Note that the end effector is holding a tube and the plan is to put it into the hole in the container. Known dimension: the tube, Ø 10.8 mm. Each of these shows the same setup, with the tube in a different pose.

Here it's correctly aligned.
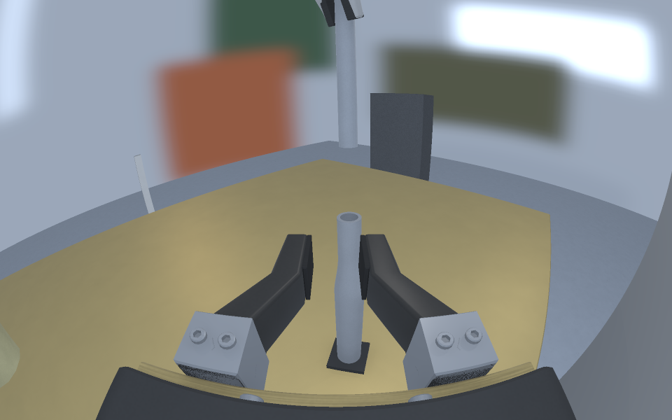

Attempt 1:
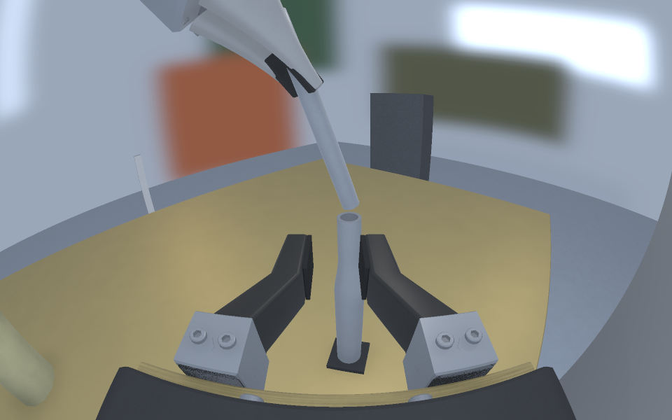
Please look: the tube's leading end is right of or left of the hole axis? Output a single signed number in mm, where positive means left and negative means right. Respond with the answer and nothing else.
-1.1
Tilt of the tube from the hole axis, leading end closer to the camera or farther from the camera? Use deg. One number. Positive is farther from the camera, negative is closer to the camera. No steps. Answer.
8
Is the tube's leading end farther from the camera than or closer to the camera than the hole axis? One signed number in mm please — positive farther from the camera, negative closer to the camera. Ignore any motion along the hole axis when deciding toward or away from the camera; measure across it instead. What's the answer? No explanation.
-0.9
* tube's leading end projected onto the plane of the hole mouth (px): (350, 217)

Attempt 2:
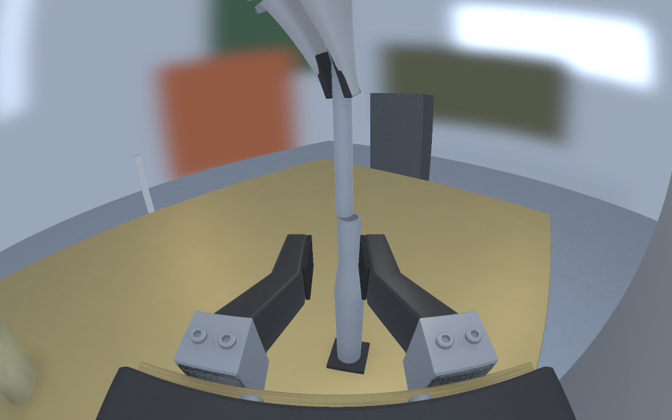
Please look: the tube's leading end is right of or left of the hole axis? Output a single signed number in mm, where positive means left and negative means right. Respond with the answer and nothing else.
2.9
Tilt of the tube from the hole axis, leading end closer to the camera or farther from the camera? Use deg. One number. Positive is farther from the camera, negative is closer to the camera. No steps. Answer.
0
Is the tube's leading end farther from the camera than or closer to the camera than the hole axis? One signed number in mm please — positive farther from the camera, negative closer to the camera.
1.8
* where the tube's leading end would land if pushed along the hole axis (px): (344, 215)

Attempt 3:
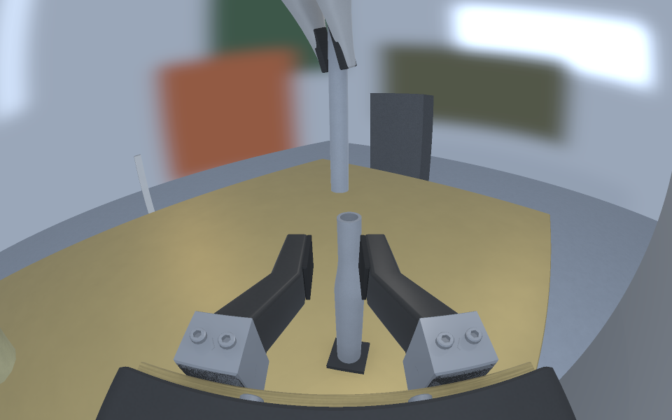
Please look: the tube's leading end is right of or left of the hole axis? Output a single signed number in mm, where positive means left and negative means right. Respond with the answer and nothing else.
5.6
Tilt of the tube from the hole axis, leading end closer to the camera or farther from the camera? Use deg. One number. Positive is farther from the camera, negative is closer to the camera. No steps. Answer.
1
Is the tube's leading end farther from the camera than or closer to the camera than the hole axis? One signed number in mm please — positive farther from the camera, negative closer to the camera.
4.1
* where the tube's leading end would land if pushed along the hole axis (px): (340, 214)

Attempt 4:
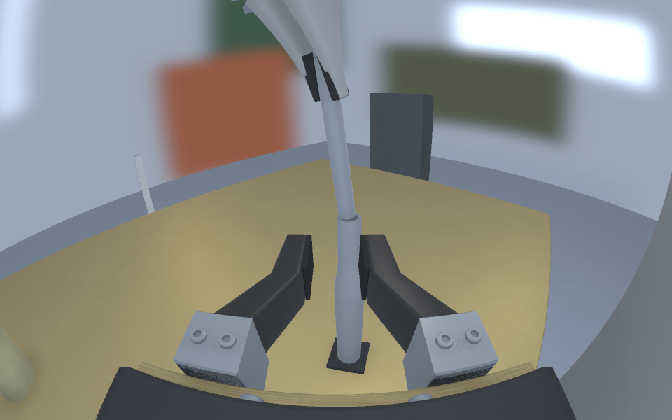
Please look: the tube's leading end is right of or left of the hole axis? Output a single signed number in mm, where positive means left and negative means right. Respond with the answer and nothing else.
1.2
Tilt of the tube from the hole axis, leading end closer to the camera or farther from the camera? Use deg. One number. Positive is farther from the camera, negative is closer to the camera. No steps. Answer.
6
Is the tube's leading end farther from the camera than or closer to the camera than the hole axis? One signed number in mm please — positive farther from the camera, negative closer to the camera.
1.3
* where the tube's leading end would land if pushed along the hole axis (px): (347, 216)

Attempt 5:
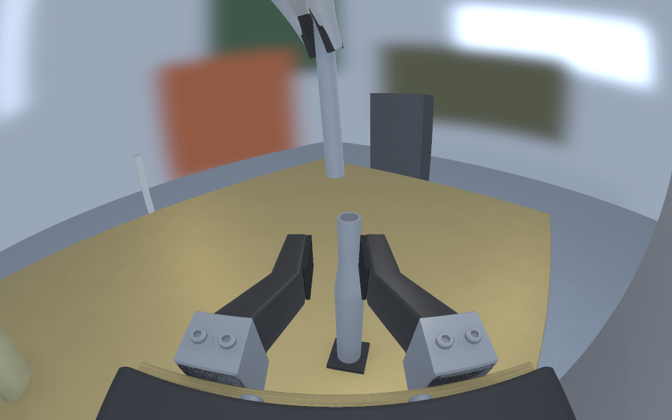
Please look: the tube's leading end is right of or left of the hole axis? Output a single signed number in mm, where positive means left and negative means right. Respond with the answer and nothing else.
7.8
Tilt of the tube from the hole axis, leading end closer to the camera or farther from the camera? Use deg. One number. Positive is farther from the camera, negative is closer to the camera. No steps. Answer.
0
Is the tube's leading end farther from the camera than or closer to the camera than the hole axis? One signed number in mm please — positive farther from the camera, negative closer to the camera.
2.5
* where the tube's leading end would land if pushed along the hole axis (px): (336, 215)

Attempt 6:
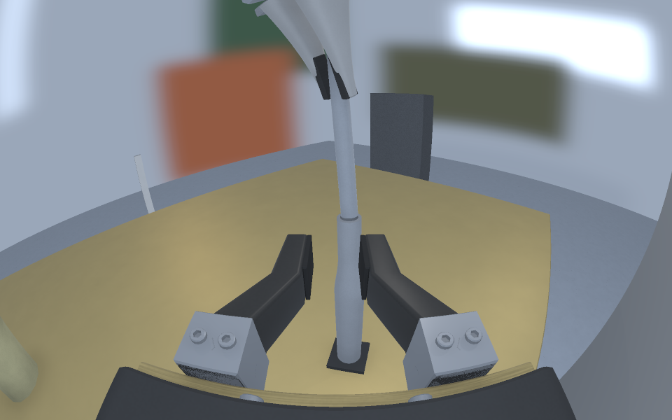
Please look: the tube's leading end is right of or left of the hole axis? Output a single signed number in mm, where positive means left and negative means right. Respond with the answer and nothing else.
-0.2
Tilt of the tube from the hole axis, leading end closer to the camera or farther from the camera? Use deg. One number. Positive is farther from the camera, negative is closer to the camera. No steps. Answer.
-4
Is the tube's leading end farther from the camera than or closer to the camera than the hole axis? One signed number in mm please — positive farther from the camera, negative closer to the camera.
0.2
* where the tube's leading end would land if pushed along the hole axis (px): (349, 216)

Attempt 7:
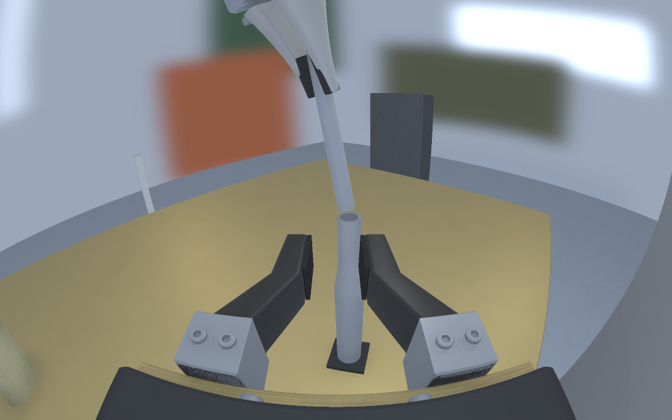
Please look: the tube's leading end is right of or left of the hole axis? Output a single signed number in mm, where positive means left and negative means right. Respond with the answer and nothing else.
1.6
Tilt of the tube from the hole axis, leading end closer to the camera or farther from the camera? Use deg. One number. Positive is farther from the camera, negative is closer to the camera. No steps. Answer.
-8
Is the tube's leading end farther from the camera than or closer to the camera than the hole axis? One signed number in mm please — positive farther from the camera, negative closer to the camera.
2.0
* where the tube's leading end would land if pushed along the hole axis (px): (346, 215)
